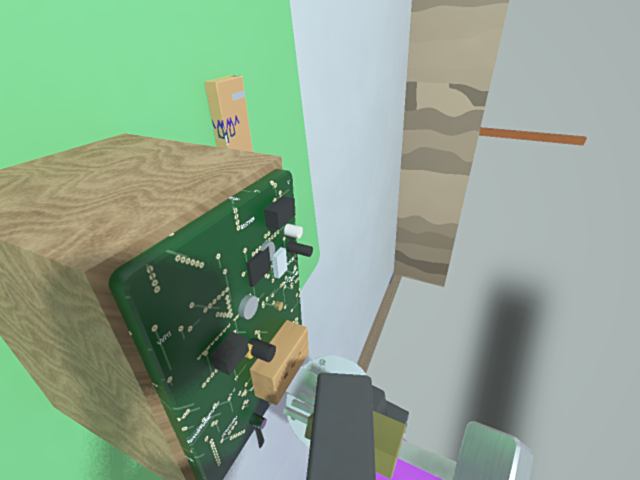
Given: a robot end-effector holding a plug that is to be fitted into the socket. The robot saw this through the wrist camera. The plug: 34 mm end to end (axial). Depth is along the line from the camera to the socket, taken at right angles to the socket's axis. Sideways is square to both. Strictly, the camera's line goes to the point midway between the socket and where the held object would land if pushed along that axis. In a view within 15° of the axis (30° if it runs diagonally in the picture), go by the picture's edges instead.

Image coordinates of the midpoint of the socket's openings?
(293, 365)
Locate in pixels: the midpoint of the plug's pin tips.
(292, 401)
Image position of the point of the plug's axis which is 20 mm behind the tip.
(352, 429)
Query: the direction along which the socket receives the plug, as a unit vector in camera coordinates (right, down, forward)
[-0.90, -0.22, 0.37]
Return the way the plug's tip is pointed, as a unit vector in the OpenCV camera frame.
[-0.90, -0.22, 0.37]
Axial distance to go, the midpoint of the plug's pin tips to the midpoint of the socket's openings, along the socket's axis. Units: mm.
10.0 mm
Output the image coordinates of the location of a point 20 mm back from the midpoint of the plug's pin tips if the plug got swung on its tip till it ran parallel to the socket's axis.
(352, 429)
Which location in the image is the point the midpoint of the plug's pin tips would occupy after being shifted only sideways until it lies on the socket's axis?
(317, 374)
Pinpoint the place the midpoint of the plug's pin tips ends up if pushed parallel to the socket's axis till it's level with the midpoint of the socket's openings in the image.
(265, 389)
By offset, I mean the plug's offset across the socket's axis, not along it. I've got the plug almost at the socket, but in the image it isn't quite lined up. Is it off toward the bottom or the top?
bottom
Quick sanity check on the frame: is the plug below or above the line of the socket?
Below
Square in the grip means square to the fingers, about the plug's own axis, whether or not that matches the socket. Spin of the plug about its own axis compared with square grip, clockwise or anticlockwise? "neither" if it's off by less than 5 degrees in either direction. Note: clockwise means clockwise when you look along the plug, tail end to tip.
clockwise
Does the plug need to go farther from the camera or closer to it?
Farther from the camera, by 16.1 mm.
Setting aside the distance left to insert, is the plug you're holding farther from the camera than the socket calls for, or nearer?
Nearer
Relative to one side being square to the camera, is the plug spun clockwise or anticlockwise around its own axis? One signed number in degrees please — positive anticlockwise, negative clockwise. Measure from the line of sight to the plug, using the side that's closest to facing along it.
33
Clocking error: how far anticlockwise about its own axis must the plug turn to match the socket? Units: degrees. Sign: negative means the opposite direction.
29
